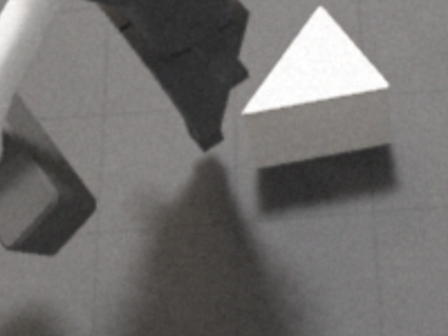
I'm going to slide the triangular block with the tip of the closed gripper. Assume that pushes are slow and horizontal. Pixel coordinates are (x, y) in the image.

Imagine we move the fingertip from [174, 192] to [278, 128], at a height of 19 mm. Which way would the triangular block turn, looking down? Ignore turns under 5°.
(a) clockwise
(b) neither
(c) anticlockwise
b
